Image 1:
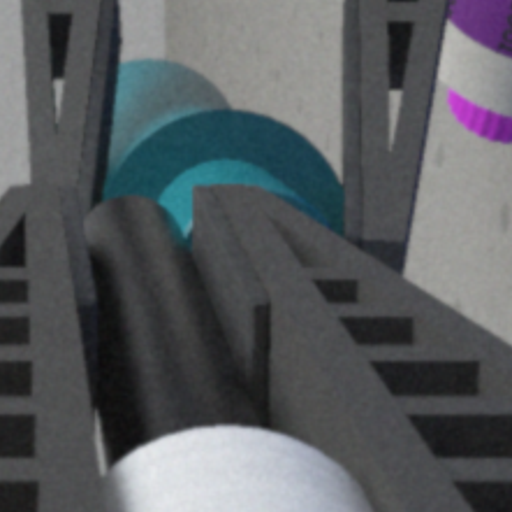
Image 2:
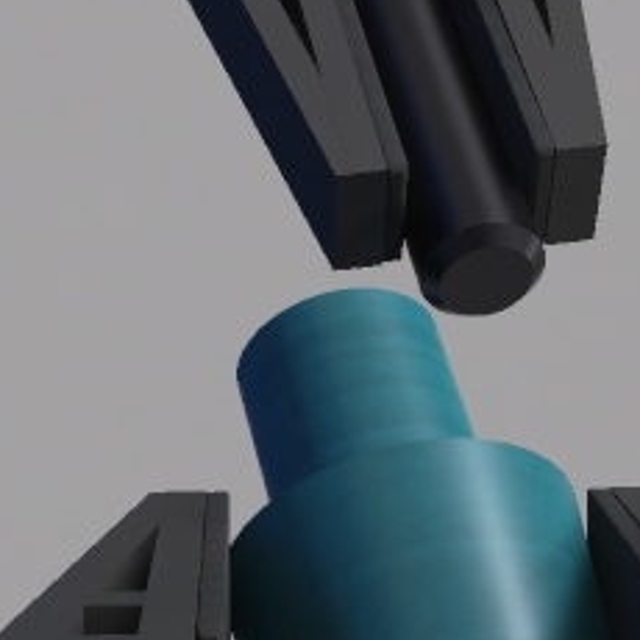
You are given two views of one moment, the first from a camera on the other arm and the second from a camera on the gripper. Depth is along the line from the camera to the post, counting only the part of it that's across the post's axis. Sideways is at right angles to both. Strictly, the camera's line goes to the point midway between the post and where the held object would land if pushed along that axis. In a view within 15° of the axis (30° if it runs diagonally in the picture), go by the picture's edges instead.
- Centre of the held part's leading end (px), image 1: (259, 273)
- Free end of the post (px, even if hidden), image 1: (128, 247)
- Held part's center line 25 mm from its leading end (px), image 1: (210, 220)
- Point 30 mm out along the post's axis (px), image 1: (107, 170)
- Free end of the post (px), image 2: (486, 282)
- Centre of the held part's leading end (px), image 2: (336, 354)
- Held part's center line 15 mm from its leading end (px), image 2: (393, 535)
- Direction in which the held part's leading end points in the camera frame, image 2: [-0.19, -0.71, 0.68]
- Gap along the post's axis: 2 mm
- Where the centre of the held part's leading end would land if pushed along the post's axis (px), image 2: (329, 329)
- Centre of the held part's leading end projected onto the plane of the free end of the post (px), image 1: (263, 281)

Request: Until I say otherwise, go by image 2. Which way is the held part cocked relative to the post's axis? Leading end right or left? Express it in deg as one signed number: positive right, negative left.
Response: -1.6

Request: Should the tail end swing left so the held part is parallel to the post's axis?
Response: Yes

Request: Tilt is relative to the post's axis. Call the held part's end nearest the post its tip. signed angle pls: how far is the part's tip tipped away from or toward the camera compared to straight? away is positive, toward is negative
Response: -4.1°

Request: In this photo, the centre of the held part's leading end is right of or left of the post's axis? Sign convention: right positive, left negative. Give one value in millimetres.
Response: -11

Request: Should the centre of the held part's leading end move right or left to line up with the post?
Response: Right

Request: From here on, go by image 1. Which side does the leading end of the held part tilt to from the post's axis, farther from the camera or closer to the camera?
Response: Closer

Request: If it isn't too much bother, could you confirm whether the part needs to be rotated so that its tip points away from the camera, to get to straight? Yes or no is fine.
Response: Yes
